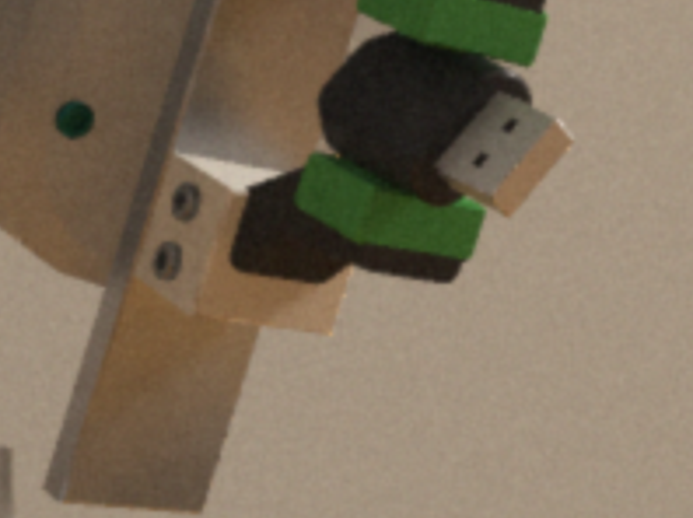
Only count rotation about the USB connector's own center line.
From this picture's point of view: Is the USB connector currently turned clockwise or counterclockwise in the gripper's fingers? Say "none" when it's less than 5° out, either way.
Clockwise
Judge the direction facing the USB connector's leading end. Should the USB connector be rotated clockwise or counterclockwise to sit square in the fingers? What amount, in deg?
Counterclockwise, 29.4°
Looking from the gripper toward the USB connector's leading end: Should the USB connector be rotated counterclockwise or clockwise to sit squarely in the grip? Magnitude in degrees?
Clockwise, 29.4°
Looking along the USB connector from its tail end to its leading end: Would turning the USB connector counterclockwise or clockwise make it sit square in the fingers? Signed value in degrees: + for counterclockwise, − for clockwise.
-29.4
